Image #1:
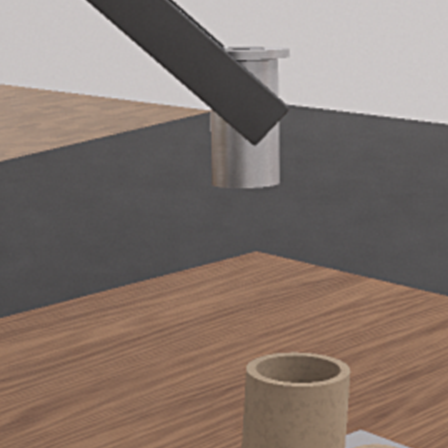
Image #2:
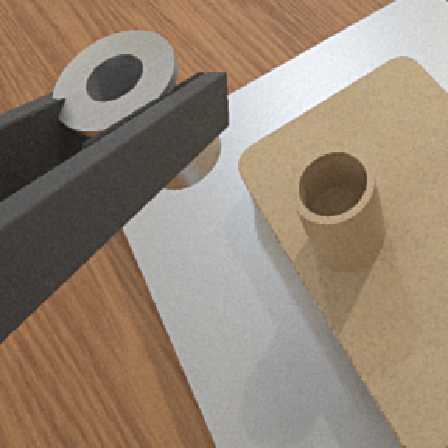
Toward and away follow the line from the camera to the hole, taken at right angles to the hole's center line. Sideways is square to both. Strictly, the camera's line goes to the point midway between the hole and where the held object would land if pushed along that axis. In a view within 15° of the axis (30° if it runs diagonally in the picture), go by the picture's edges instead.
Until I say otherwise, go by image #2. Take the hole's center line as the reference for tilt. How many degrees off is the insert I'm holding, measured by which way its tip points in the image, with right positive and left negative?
5°
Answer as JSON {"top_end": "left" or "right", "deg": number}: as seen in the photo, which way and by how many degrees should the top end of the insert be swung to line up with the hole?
{"top_end": "right", "deg": 5}
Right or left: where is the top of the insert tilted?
left
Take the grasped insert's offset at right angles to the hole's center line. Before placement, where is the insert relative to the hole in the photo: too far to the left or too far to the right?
It's too far to the left.
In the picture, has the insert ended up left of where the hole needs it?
Yes
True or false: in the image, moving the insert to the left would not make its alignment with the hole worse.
False
